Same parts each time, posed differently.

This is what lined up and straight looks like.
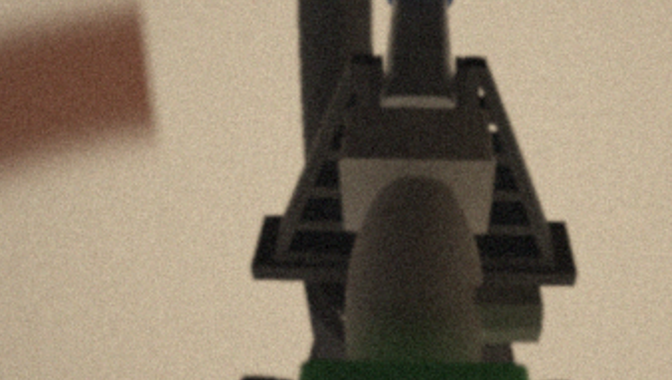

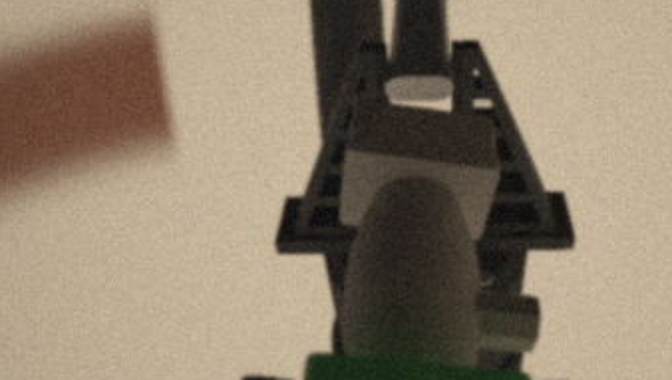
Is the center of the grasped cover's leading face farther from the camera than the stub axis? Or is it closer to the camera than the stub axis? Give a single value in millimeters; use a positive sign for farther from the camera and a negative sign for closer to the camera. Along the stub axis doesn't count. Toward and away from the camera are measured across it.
-4.9
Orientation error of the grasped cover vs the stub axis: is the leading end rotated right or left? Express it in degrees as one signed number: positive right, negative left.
0.7
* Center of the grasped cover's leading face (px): (418, 142)
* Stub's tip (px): (419, 89)
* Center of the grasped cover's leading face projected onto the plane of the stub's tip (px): (419, 71)

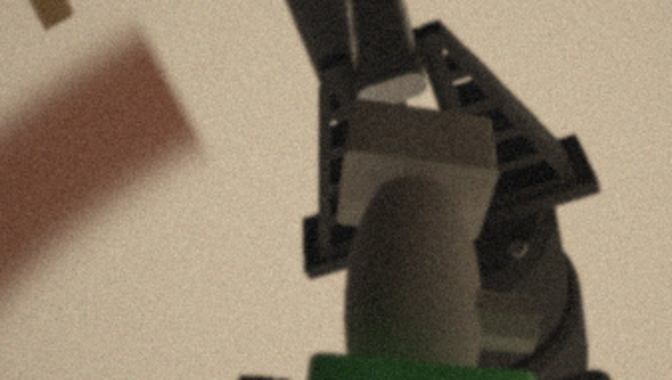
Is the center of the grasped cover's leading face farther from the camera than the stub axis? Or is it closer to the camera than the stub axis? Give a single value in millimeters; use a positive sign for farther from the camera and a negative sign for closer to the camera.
-2.4
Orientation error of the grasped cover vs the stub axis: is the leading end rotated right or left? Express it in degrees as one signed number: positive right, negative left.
7.9
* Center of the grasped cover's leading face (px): (416, 142)
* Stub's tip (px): (392, 92)
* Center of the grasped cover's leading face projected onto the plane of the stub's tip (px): (402, 81)

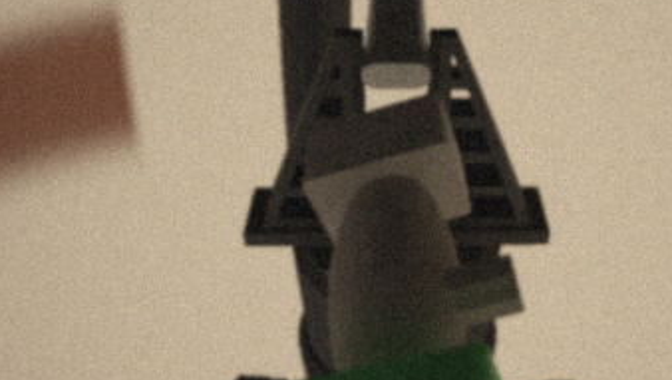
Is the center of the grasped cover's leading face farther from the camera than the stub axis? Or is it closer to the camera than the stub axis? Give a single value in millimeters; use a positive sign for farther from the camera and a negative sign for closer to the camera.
-0.4
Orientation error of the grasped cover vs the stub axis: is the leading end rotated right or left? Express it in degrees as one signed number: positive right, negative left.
-2.7
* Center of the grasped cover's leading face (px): (385, 143)
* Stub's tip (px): (396, 76)
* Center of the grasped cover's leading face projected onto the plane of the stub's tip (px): (387, 75)
